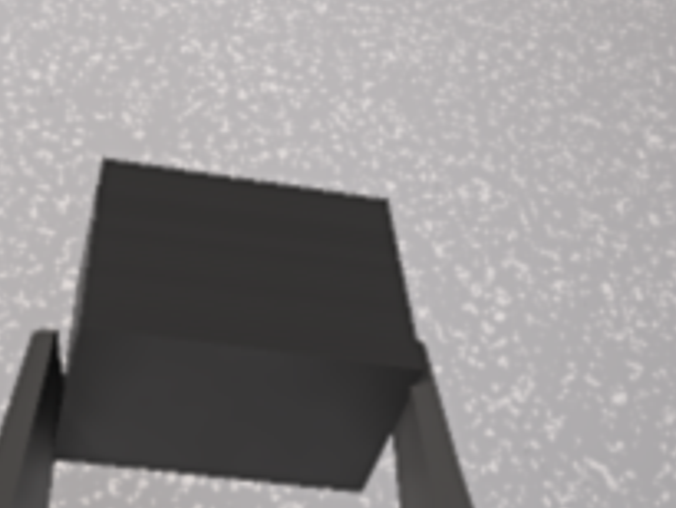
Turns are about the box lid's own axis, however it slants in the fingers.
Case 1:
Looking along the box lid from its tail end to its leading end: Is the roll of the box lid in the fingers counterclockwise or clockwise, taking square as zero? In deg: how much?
11 degrees clockwise
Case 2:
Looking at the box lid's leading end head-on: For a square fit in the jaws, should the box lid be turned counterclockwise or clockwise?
Clockwise
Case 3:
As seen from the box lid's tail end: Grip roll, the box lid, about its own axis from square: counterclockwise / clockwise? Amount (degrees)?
11 degrees clockwise
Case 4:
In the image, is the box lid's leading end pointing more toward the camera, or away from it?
Away
